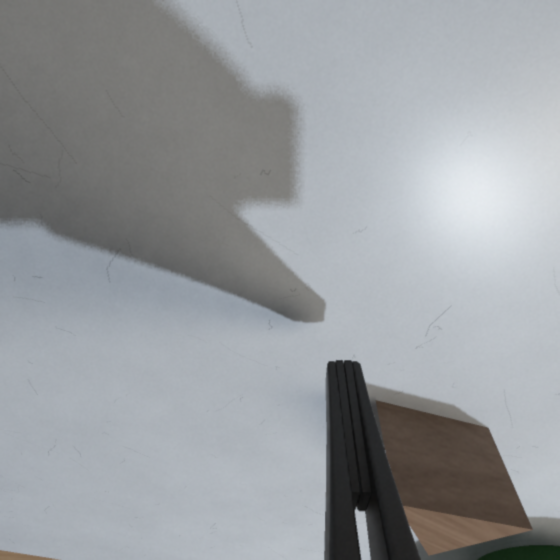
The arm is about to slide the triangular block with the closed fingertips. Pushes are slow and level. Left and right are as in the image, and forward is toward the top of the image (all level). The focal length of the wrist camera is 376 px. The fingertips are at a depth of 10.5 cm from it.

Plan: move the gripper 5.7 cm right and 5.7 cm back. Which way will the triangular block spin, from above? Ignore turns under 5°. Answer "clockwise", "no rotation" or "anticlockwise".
clockwise
